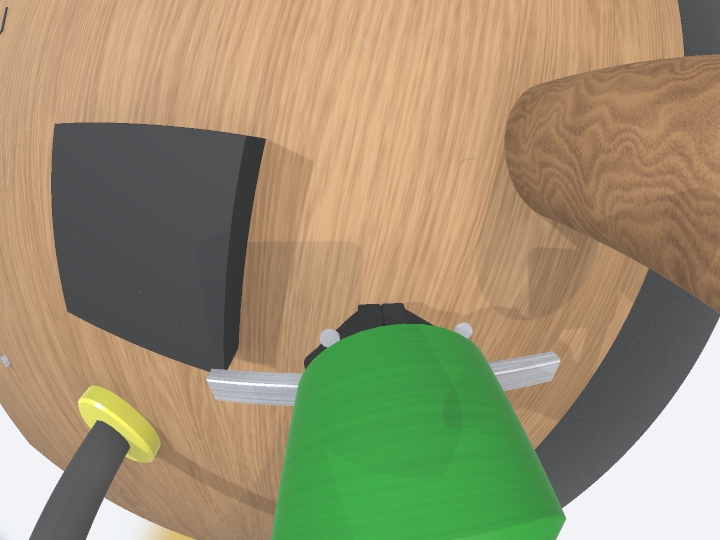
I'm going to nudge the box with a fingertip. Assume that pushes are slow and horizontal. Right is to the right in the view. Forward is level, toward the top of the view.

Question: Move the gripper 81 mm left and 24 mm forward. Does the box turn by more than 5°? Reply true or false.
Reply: false
